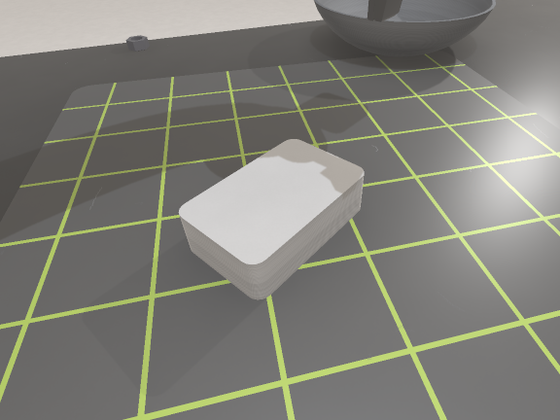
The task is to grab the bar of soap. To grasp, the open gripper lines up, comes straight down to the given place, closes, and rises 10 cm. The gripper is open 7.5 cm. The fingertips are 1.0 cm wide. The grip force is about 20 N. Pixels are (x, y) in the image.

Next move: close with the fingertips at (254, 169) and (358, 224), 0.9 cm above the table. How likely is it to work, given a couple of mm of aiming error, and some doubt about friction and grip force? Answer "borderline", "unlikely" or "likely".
likely
